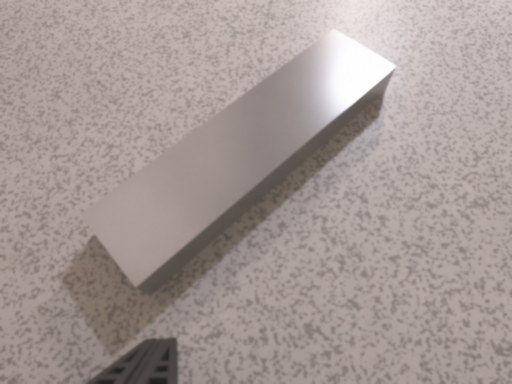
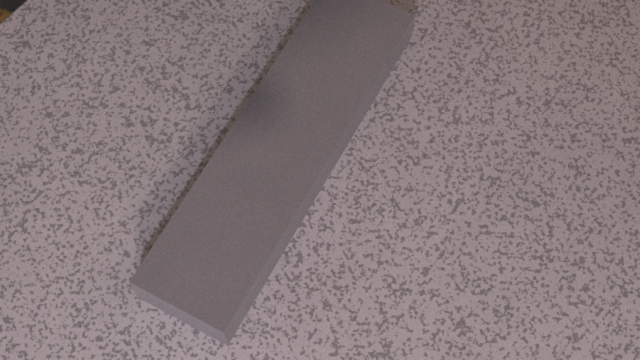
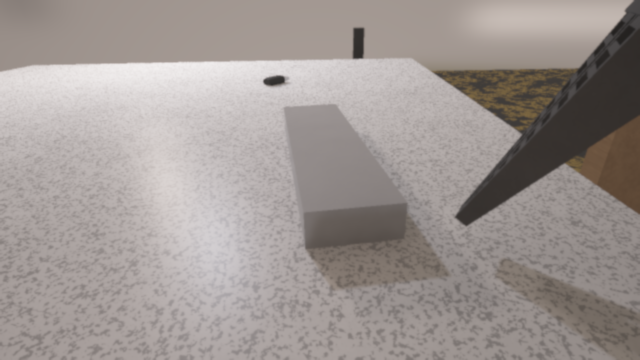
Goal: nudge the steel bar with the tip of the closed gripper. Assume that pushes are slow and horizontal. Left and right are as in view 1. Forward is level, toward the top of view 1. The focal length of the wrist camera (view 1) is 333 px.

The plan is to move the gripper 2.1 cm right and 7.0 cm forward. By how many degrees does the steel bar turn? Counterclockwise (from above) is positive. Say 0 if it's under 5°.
-12
